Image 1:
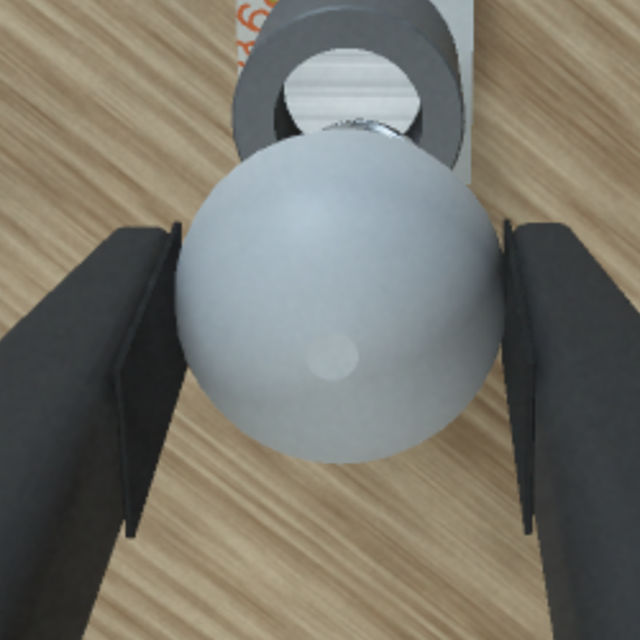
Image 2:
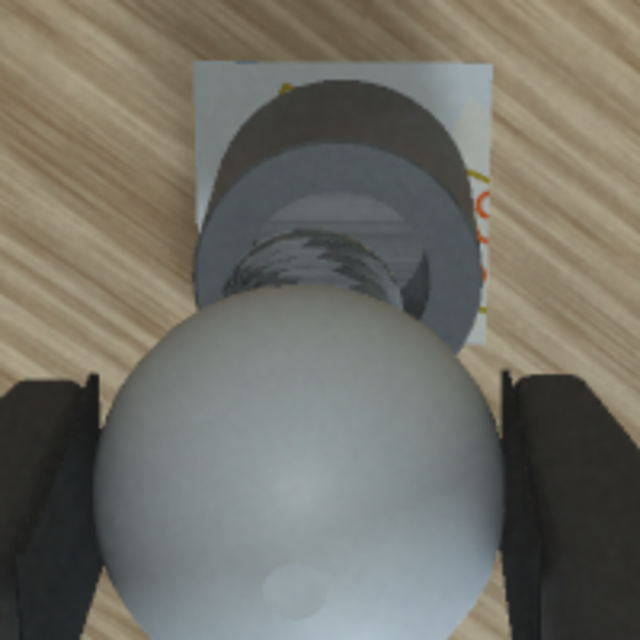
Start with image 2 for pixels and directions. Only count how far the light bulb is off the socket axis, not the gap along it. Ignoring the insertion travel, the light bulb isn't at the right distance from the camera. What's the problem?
It's too close to the camera.
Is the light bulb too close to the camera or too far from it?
Too close
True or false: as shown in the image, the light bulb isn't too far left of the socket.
False
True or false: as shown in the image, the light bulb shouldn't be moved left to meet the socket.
True
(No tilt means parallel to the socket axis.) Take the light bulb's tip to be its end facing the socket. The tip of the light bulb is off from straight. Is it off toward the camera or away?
toward
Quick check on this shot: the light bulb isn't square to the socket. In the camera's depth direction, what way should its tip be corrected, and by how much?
Away from the camera, 2°
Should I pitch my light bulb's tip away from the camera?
Yes.
